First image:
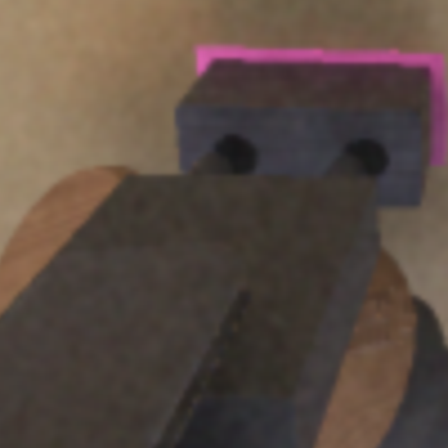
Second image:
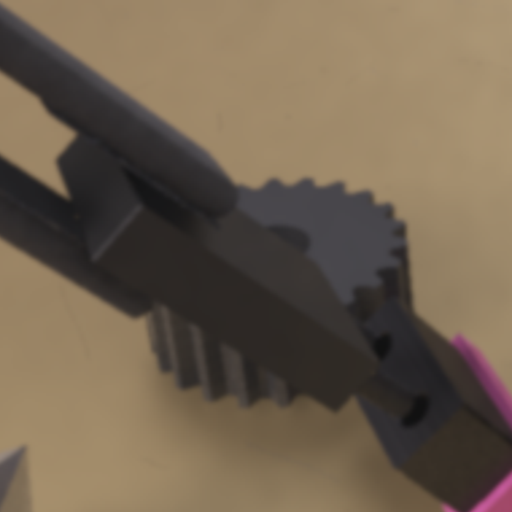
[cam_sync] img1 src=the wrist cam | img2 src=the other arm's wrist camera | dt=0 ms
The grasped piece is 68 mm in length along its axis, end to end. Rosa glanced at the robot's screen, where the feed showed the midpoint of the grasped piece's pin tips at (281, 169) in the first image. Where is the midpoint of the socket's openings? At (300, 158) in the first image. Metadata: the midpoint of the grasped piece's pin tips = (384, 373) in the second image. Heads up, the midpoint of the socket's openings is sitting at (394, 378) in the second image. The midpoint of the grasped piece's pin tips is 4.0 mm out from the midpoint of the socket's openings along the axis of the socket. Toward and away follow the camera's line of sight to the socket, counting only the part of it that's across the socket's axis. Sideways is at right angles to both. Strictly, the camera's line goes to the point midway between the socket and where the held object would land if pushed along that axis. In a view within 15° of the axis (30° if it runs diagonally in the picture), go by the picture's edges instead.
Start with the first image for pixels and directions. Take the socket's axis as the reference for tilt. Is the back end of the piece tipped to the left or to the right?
left

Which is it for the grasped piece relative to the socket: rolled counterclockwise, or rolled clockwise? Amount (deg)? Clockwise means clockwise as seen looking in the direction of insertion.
Counterclockwise, 1°

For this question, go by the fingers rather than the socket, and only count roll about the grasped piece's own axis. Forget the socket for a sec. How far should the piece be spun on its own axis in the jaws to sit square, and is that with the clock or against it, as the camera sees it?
5 degrees against the clock

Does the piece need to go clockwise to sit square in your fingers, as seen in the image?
No

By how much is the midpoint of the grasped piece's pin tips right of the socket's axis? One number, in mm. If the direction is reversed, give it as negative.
-1.9

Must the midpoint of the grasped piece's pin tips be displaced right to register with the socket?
Yes

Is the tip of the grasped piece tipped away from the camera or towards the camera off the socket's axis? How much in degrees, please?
Away, 3°

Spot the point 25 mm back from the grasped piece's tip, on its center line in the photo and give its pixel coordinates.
(237, 243)

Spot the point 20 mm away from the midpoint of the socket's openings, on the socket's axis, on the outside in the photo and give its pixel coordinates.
(271, 220)

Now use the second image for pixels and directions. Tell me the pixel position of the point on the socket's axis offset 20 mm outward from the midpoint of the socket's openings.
(323, 322)

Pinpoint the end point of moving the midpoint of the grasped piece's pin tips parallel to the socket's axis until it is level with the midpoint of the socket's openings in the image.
(398, 384)

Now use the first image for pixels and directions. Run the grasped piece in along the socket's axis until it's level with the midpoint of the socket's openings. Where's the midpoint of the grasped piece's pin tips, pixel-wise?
(286, 158)

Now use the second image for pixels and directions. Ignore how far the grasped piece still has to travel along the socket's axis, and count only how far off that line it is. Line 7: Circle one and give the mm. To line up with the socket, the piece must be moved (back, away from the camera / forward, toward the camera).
Back, away from the camera, 2.0 mm
